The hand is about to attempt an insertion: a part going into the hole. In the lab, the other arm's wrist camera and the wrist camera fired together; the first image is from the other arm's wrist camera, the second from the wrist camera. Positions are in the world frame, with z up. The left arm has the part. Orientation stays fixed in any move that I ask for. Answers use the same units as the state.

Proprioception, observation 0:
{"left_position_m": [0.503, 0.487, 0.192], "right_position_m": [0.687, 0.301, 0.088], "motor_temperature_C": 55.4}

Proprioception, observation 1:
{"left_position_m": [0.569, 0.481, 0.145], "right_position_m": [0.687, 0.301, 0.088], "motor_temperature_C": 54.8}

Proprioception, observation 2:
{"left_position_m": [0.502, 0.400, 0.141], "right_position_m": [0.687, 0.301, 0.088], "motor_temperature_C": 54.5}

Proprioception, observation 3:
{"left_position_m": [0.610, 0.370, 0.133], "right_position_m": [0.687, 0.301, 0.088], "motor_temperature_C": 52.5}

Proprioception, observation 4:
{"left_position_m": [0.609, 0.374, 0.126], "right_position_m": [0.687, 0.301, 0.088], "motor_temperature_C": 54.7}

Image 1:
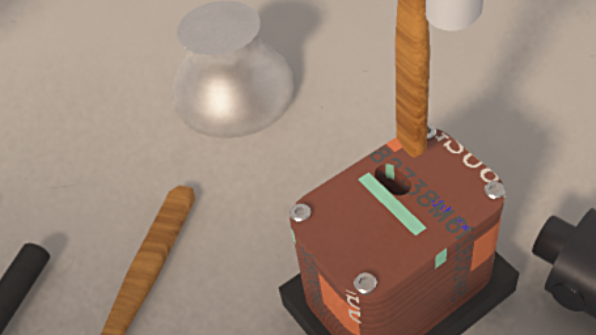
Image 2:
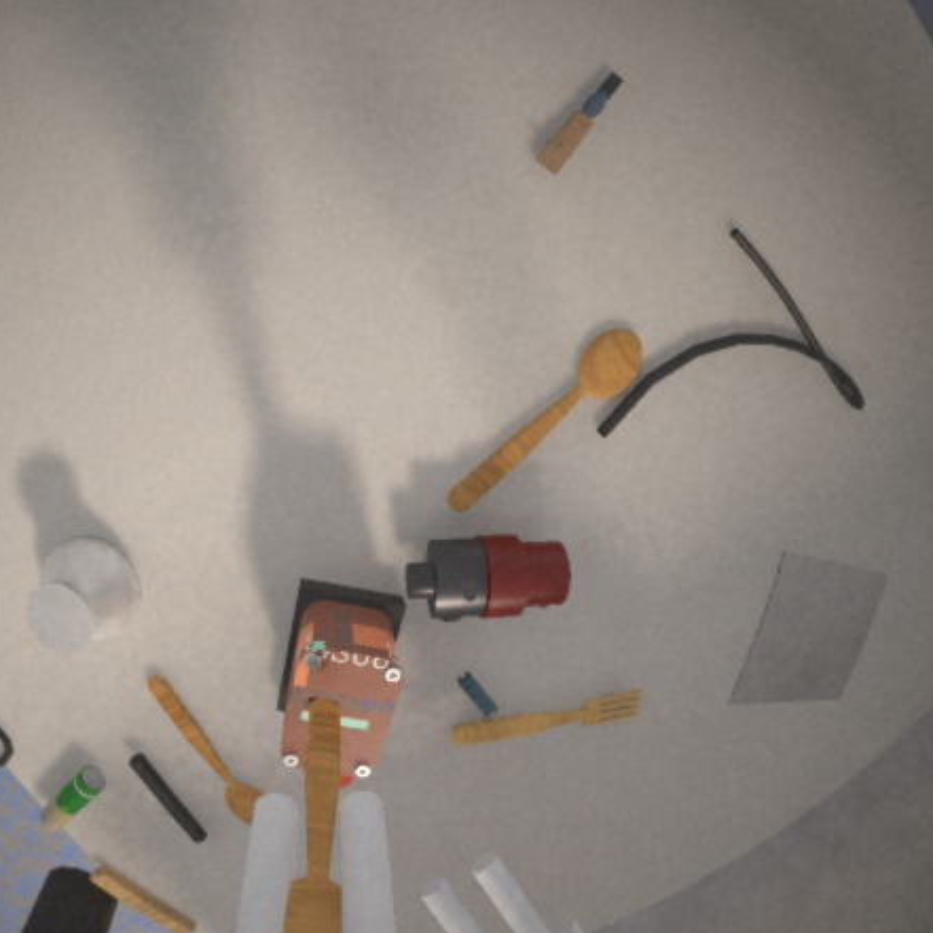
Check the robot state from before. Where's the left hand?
[0.609, 0.374, 0.126]
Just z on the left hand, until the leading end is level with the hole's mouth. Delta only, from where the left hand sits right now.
[0.000, 0.000, -0.008]
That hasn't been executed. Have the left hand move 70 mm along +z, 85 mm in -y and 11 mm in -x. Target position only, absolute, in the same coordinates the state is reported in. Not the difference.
[0.598, 0.289, 0.196]
